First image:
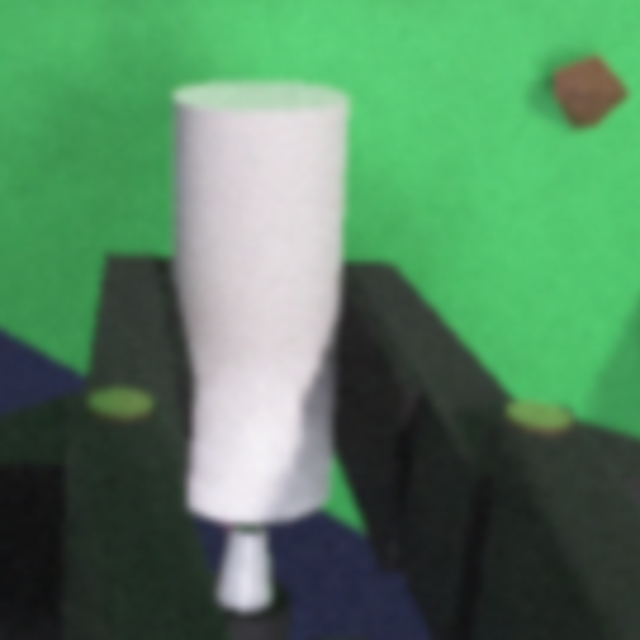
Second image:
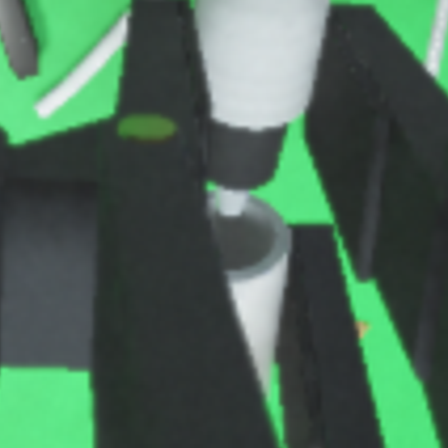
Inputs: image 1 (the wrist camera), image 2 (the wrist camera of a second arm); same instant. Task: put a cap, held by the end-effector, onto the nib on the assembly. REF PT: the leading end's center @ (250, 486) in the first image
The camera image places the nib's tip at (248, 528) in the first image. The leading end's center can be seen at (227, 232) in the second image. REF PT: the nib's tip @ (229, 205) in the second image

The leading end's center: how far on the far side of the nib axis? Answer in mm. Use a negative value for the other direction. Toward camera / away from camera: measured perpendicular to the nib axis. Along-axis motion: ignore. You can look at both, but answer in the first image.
0

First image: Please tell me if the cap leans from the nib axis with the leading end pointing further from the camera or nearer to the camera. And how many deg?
0°

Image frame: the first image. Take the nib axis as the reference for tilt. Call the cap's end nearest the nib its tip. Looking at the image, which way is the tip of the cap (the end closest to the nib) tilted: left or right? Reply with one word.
right
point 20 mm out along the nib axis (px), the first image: (262, 354)
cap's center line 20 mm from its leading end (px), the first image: (254, 308)
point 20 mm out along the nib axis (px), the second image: (214, 302)
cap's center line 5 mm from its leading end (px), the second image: (225, 257)
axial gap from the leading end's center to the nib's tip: 5 mm
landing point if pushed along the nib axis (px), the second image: (231, 207)
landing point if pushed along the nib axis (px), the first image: (246, 528)
